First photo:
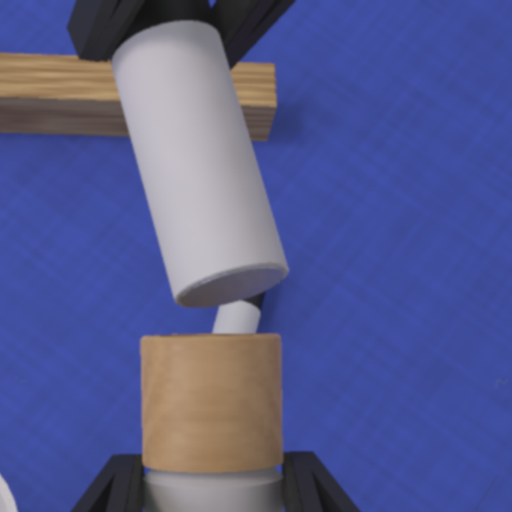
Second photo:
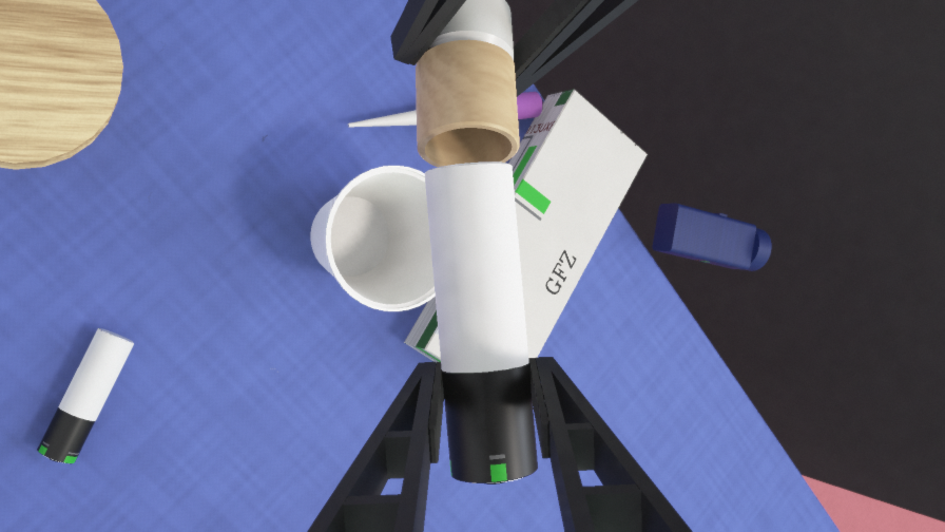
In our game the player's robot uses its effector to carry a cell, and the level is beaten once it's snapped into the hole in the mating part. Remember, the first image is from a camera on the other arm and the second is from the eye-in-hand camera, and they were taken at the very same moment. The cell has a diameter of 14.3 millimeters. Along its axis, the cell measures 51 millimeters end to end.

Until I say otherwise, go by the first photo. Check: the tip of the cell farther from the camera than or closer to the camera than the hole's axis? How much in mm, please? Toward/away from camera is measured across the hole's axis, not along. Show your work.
The first photo: leading end at x=232, y=288, hole at x=210, y=334
The second photo: leading end at x=467, y=167, hole at x=468, y=149
Let g be the gap along the axis, d the offset away from the first photo's camera, and s the offset to the right in the first photo
s ≈ 2.8 mm
In the first photo it looks 5.5 mm out along the axis: 1.0 g + 0.02 d = 5.5
In the second photo it looks -0.2 mm across the axis (right is positive): -0.6 d - 0.8 s = -0.2
Solving: g = 5.6 mm, d = -3.4 mm
So: Closer, 3.4 mm

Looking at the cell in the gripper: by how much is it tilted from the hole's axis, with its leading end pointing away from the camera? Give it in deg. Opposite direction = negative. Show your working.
If it were straight, the cell would be seen about 91° from end-on
It's seen about 106° from end-on
Its tail end leans 106 - 91 = 15° farther from the camera, so its leading end points closer to the camera
So: -15

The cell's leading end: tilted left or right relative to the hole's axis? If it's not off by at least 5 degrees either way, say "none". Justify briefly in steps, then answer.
Leading end at x=232, y=288
30 mm back along its center line: x=170, y=69
If it were straight, that would be at x=228, y=38
The difference has a component of 59.2 px left
At about 8.09 px/mm, that's 59.2 / 8.09 = 7.3 mm
Its tail end leans asin(7.3 / 30) = 14° that way, so its leading end points right
So: Right
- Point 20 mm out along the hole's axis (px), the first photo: x=207, y=173
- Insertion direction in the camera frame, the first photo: [0.02, 1.00, 0.03]
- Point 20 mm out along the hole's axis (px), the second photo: x=473, y=259
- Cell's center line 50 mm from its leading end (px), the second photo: x=494, y=472
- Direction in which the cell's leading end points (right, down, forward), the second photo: [-0.09, -1.00, 0.00]
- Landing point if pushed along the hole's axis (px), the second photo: x=466, y=137
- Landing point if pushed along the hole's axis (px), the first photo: x=233, y=335

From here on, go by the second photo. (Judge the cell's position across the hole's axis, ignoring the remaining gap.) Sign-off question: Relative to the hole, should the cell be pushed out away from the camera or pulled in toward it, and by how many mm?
Out away from the camera, 4.3 mm

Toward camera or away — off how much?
4.3 mm toward the camera.
